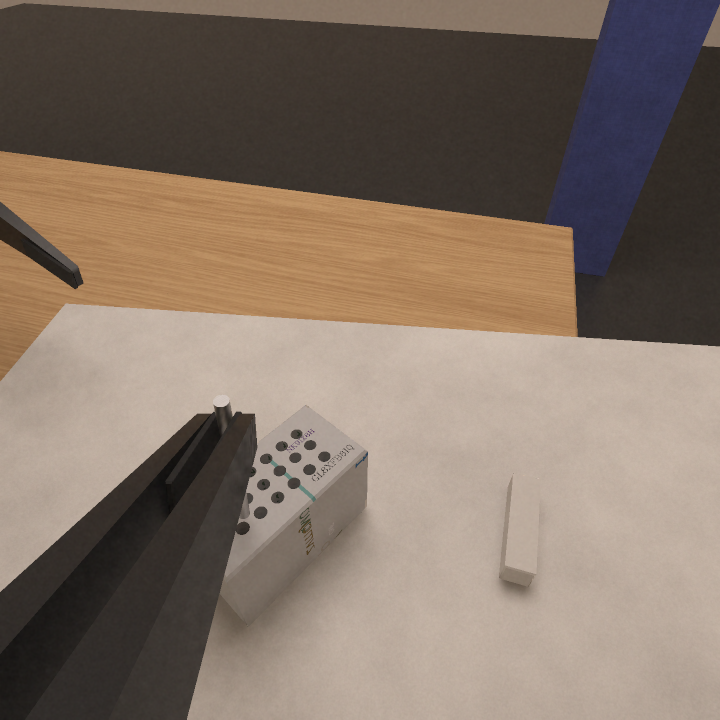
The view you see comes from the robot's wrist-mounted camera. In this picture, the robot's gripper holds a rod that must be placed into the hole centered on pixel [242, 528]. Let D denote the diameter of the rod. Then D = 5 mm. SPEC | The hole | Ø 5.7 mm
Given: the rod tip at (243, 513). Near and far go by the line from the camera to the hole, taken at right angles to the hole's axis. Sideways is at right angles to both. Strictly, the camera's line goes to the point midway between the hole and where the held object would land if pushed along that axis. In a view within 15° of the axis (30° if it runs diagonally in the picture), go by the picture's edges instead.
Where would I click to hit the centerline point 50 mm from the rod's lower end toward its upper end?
(228, 439)
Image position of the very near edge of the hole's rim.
(244, 534)
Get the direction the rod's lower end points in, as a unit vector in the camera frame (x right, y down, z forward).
[-0.07, 0.71, 0.70]
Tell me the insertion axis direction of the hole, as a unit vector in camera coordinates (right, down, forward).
[0.00, 0.71, 0.71]
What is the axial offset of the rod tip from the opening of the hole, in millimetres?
6 mm
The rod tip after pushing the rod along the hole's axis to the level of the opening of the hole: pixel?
(246, 520)
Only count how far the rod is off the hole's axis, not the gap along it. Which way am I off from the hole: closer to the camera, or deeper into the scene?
Deeper into the scene.
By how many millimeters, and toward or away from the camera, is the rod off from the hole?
3 mm away from the camera.
